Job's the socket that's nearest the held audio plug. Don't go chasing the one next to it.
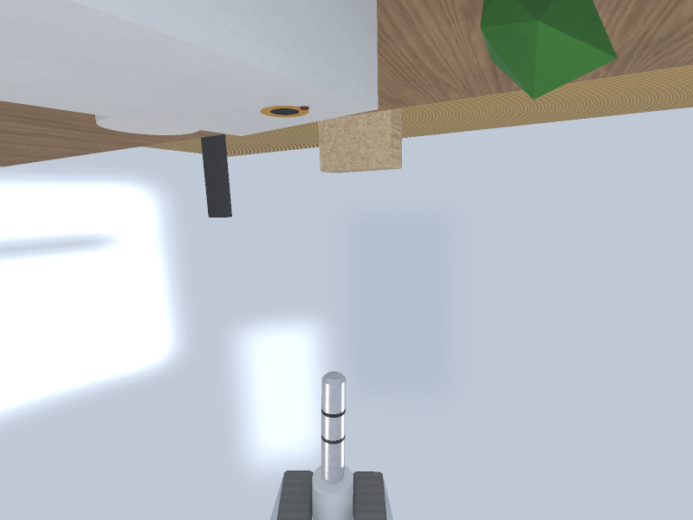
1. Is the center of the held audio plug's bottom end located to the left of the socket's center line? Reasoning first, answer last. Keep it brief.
Tip at (333, 375), socket at (284, 111)
Gap along the axis ≈ 65.9 mm
Pushed straight in, it lands at (323, 107)
Its miss has a component of 39.3 px to the right
Scale that way ≈ 4.34 px/mm
Offset = 39.3 / 4.34 = 9.1 mm
Final answer: no
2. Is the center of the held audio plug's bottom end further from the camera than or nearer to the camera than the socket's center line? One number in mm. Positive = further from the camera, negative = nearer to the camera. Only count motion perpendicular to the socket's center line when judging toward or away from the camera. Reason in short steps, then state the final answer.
Tip at (333, 375), socket at (284, 111)
Gap along the axis ≈ 65.9 mm
Pushed straight in, it lands at (323, 107)
Its miss has a component of 3.7 px nearer to the camera
Scale that way ≈ 1.07 px/mm
Offset = 3.7 / 1.07 = 3.5 mm
Final answer: -3.5
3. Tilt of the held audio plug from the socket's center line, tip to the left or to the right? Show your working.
Tip at (333, 375)
30 mm back along its center line: (332, 477)
If it were straight, that would be at (337, 476)
The difference has a component of 4.7 px to the left
At about 3.64 px/mm, that's 4.7 / 3.64 = 1.3 mm
Its tail end leans asin(1.3 / 30) = 2° that way, so its tip points to the right
Final answer: right
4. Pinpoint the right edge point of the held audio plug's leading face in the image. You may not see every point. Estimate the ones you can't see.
(342, 375)
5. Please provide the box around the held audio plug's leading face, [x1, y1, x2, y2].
[325, 371, 342, 379]
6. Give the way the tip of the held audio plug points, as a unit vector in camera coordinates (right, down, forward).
[0.01, -0.99, -0.16]
